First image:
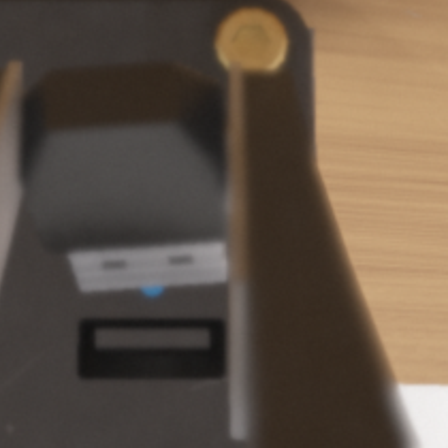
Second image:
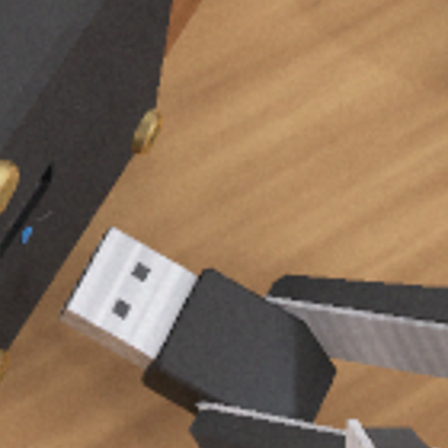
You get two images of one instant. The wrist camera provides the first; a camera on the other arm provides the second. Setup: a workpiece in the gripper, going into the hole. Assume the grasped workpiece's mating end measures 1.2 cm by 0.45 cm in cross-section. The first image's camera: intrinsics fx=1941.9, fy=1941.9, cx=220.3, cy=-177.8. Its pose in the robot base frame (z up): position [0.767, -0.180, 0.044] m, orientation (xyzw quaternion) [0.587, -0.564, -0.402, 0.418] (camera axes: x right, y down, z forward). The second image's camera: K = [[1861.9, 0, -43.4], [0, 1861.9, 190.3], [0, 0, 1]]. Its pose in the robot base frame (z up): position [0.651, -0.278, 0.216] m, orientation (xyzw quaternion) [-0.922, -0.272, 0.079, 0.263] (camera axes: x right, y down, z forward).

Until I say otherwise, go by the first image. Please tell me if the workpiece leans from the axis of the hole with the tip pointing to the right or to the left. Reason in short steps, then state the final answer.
Tip at [153, 260]
30 mm back along its center line: [113, 103]
If it were straight, that would be at [138, 210]
The difference has a component of 27.9 px to the left
At about 14.69 px/mm, that's 27.9 / 14.69 = 1.9 mm
Its rear end leans asin(1.9 / 30) = 4° that way, so its tip points to the right
So: Right
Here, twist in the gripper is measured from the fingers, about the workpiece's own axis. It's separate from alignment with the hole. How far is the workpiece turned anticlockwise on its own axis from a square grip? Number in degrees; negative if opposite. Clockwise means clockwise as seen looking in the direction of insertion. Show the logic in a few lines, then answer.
Across its tip, its midline runs from [80, 266] to [226, 255]
Square in the fingers, that would run from [80, 262] to [226, 259]
So it's rolled about 3° anticlockwise
So: 3
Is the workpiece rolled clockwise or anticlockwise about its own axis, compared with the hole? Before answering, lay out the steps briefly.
Across its tip, its midline runs from [80, 266] to [226, 255]
Matched to the hole, that would run from [80, 262] to [226, 259]
So it's rolled about 3° anticlockwise
So: Anticlockwise
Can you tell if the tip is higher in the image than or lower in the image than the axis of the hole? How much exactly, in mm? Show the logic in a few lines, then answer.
Tip at [153, 260], hole at [151, 348]
Gap along the axis ≈ 8.2 mm
Pushed straight in, it lands at [156, 271]
Its miss has a component of 76.8 px toward the top of the picture
Scale that way ≈ 12.05 px/mm
Offset = 76.8 / 12.05 = 6.4 mm
So: Higher, 6.4 mm
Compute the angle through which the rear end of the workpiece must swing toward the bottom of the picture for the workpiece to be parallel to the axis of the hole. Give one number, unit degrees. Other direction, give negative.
14
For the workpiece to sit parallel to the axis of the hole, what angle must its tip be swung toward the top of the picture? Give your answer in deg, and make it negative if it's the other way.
14
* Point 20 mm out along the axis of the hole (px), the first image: [142, 329]
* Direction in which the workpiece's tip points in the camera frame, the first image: [0.06, 0.55, 0.83]
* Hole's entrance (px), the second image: [25, 210]
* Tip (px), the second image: [83, 271]
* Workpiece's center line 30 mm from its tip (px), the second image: [307, 401]
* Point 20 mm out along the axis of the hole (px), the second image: [180, 288]
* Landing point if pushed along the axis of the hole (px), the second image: [22, 241]
